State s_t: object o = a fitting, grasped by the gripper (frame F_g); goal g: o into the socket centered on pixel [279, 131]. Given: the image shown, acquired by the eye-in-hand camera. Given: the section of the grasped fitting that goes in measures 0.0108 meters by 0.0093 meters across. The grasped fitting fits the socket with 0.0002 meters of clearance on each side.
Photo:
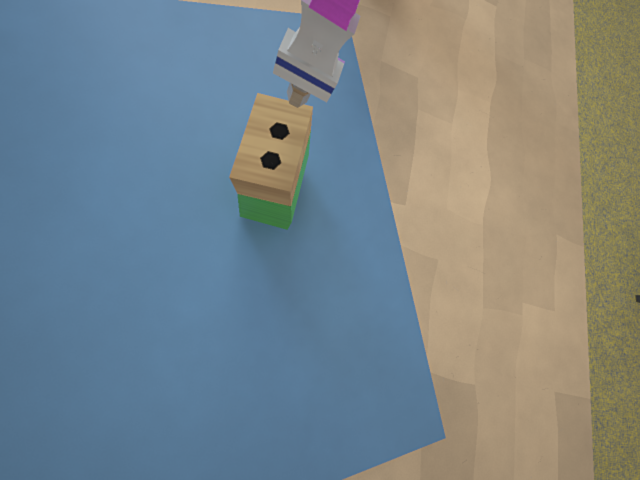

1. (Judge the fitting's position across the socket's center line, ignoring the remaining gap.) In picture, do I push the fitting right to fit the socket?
No
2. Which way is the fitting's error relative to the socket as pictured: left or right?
Right
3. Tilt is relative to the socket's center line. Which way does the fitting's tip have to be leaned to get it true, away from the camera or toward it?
Toward
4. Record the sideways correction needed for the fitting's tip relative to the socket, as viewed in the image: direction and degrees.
Right, 15°
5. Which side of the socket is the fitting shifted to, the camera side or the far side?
The far side, 11 mm.
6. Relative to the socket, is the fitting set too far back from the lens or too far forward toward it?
Too far back from the lens, 11 mm.
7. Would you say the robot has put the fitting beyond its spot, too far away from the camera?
Yes
